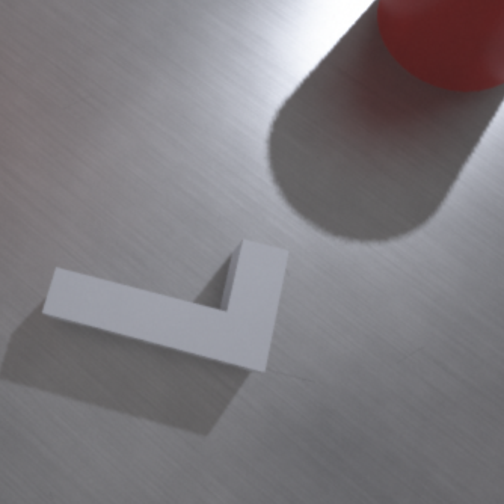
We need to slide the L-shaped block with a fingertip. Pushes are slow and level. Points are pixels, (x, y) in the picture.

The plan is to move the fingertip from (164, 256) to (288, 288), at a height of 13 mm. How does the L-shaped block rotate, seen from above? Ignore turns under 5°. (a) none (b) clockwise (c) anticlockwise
b
